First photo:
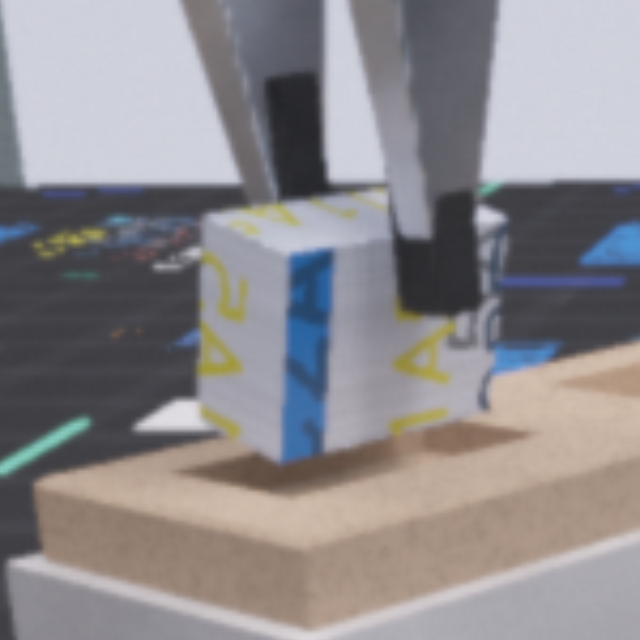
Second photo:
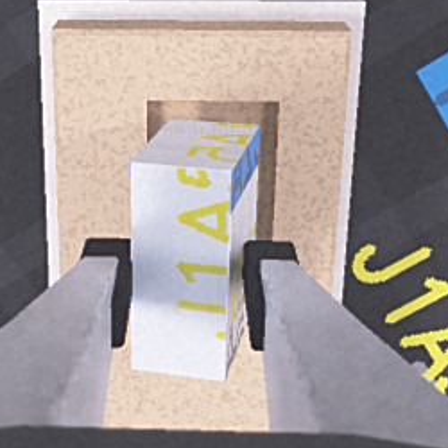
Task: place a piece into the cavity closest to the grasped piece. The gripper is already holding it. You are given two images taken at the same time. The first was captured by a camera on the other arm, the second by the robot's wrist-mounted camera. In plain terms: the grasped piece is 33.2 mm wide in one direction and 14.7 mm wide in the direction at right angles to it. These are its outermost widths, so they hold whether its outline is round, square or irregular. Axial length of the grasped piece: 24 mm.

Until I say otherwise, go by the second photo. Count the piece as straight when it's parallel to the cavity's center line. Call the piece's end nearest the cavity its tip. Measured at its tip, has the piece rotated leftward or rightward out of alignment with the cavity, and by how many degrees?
Rightward, 12°

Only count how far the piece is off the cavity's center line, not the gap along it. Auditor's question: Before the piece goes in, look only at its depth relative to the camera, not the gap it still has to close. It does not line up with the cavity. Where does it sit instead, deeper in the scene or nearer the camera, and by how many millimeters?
Nearer the camera, 1.2 mm

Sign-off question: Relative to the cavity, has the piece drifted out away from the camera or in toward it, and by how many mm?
In toward the camera, 1.2 mm
